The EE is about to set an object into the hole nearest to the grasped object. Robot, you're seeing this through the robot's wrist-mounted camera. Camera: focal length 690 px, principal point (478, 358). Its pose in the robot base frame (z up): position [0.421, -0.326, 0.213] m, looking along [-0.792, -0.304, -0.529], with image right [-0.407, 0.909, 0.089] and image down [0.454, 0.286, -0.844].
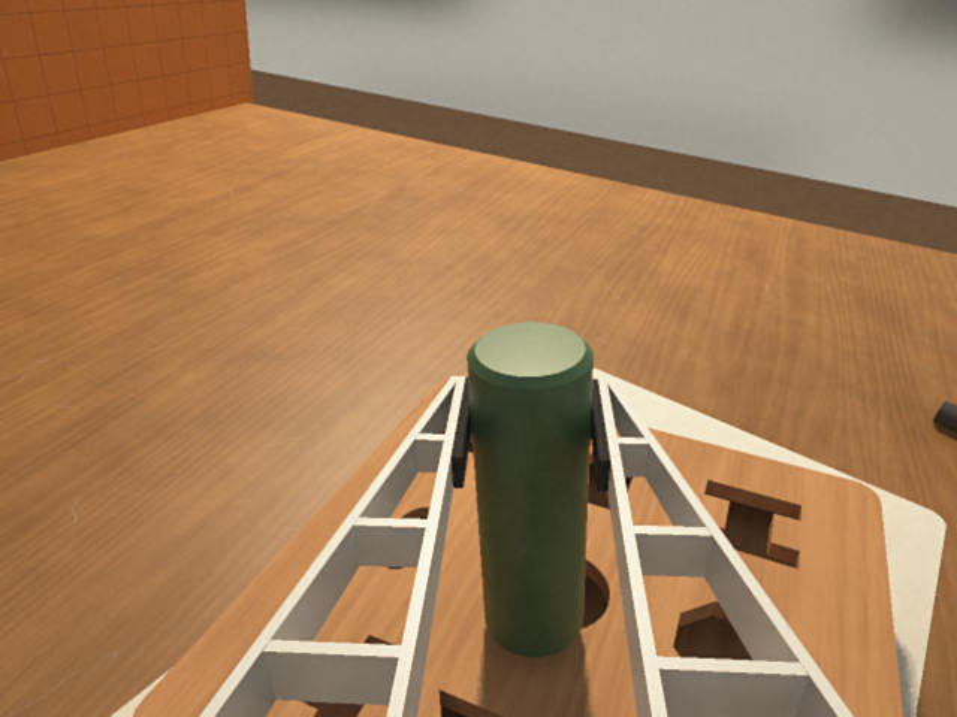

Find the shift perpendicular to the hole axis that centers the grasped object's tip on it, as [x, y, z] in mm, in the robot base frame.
[-17.3, 2.4, 0.2]
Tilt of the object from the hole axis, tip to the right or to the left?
right
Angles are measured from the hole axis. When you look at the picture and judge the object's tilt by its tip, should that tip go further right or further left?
The tip should go further left.
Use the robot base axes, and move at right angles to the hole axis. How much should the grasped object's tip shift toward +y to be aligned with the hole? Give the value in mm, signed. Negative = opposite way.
2
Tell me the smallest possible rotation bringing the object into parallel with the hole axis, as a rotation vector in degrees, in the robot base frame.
[-4, -2, 0]
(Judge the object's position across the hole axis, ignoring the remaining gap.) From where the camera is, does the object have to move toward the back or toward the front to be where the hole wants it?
back
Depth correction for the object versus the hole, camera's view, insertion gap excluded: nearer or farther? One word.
farther
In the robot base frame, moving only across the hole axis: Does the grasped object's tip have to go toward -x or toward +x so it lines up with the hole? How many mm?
17 mm -x
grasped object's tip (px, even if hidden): (533, 618)
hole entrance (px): (558, 588)
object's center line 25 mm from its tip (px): (532, 559)
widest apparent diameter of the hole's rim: 103 px
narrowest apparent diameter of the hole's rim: 79 px
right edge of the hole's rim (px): (610, 595)
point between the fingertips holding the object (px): (531, 391)
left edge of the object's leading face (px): (491, 614)
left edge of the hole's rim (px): (508, 580)
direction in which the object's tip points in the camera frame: [0.05, 0.86, 0.51]
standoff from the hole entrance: 4 mm
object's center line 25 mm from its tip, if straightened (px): (539, 559)
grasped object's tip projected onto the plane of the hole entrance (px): (533, 626)
